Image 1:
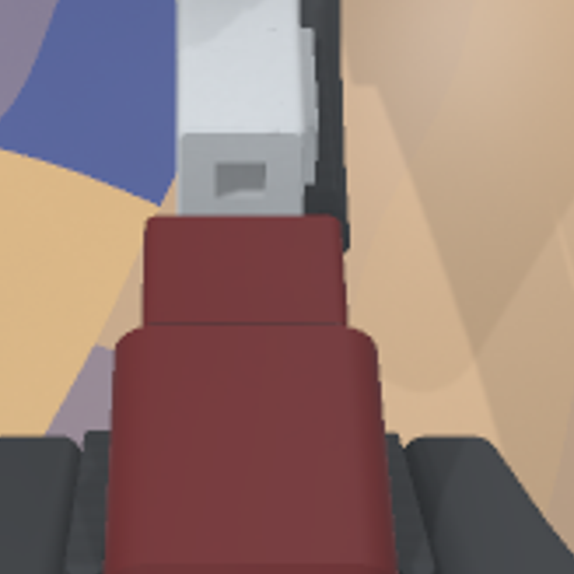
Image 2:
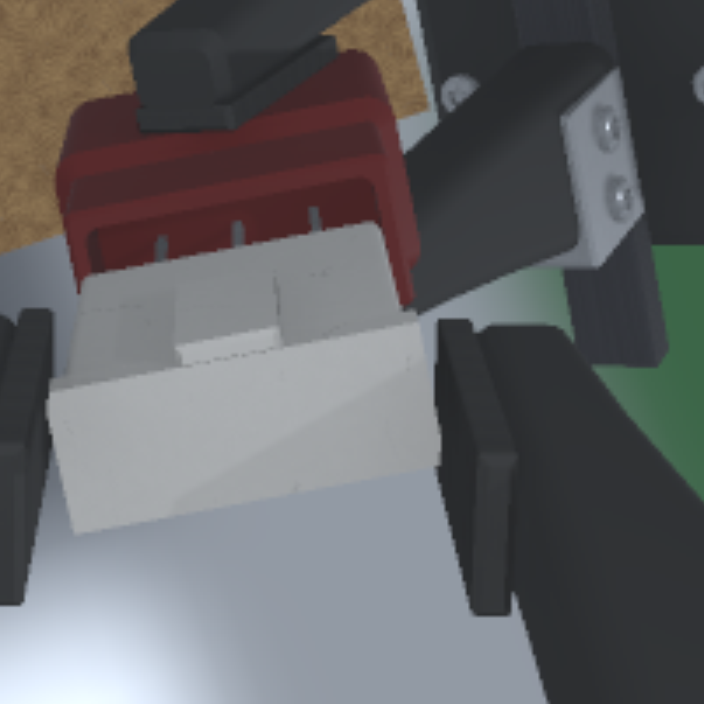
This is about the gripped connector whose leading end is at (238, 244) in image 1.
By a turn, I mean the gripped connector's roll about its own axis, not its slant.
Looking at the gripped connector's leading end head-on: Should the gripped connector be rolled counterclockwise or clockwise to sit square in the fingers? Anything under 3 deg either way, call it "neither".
counterclockwise
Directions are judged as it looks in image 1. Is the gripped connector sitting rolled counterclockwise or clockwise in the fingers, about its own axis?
clockwise
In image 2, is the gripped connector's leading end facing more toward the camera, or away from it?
away
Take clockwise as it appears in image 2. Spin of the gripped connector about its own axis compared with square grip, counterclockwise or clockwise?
counterclockwise
